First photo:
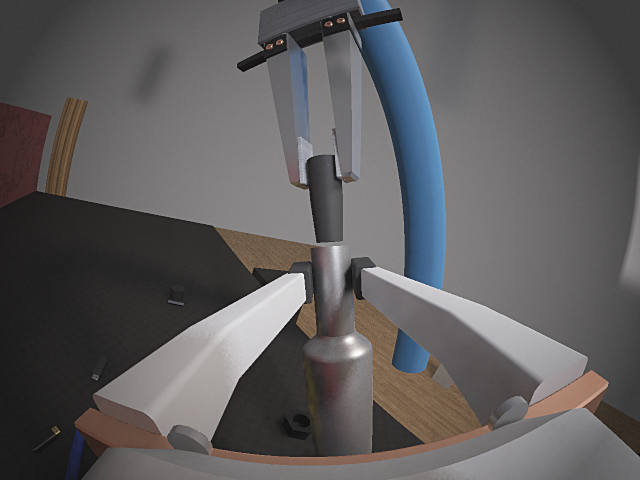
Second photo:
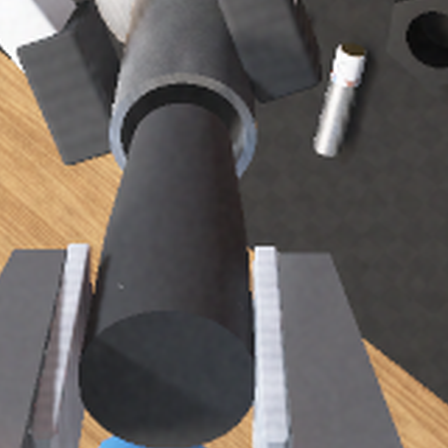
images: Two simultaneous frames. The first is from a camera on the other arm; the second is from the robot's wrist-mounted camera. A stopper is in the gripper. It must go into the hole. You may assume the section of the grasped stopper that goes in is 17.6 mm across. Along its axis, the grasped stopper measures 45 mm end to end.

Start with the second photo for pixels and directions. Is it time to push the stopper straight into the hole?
Yes. It's lined up and straight, so slide it straight in.
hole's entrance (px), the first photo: (330, 246)
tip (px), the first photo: (329, 241)
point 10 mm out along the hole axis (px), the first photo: (328, 227)
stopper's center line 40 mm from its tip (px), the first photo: (324, 168)
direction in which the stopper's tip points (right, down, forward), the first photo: [0.07, 1.00, -0.03]
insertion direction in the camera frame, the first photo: [0.07, 1.00, -0.03]
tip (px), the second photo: (182, 147)
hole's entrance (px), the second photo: (182, 137)
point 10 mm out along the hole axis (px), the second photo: (180, 177)
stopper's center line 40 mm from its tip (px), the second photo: (169, 348)
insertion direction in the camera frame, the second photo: [0.00, -0.40, 0.92]
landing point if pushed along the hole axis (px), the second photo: (182, 137)
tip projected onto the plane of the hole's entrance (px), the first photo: (330, 246)
